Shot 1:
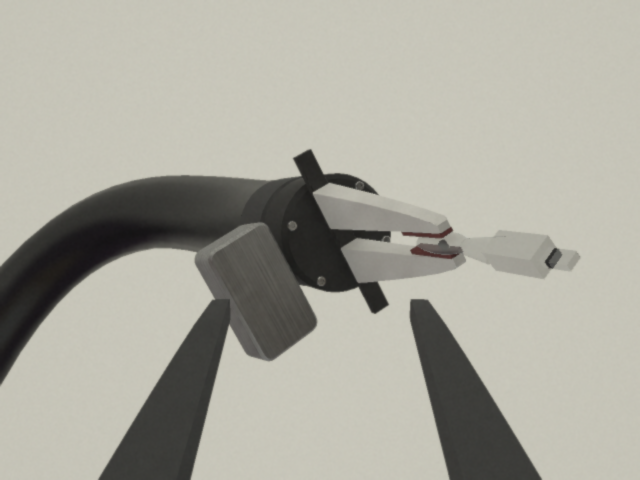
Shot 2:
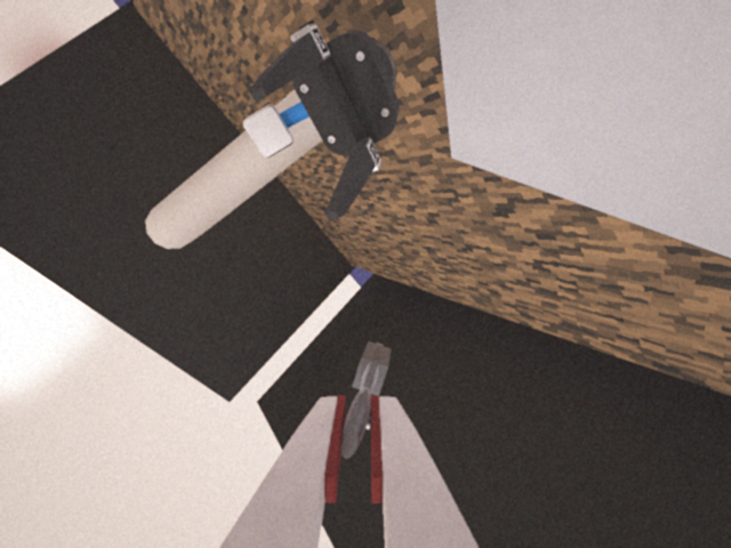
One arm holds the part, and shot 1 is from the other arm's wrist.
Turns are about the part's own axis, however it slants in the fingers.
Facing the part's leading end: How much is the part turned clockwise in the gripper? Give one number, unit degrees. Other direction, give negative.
-18
